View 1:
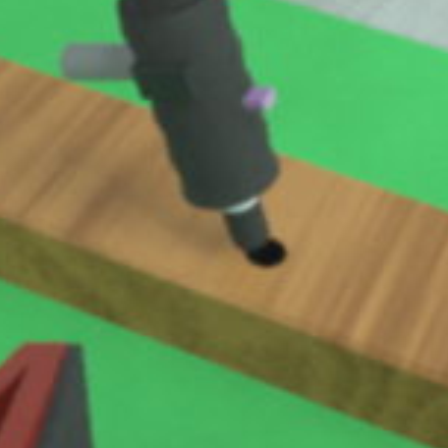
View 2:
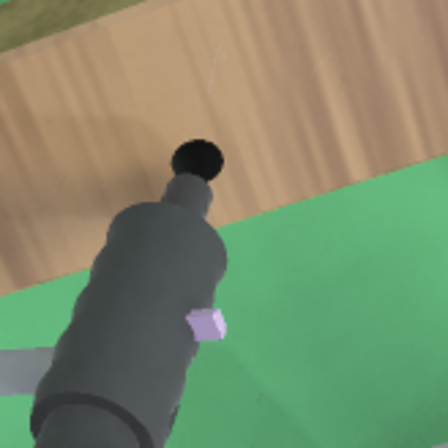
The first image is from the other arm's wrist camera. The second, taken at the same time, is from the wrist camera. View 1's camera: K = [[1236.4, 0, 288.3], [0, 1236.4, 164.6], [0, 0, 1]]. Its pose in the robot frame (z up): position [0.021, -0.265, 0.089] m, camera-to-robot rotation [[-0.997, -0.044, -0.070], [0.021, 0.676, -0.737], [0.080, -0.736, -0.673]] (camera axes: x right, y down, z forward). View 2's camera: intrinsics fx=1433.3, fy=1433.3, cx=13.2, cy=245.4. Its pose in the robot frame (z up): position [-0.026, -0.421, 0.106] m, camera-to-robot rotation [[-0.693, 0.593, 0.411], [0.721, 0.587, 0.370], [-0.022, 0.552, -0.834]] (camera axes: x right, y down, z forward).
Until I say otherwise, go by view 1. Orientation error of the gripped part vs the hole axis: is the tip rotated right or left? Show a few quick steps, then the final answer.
Tip at (251, 237)
20 mm back along its center line: (201, 91)
If it were straight, that would be at (263, 100)
The difference has a component of 63.6 px left
At about 9.75 px/mm, that's 63.6 / 9.75 = 6.5 mm
Its back end leans asin(6.5 / 20) = 19° that way, so its tip points right
Final answer: Right
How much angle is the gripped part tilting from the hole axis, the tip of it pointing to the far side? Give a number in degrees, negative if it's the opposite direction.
-6
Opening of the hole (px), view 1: (265, 252)
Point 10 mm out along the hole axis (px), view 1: (271, 188)
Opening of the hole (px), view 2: (197, 162)
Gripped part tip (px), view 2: (189, 191)
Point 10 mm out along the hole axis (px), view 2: (206, 218)
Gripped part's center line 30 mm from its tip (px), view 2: (98, 420)
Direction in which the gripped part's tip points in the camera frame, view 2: [0.33, -0.64, 0.70]
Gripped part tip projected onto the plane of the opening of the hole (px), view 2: (187, 176)
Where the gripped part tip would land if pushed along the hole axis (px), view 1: (250, 254)
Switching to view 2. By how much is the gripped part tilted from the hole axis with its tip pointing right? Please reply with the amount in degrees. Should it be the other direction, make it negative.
+19
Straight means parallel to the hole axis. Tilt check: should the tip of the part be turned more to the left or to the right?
left
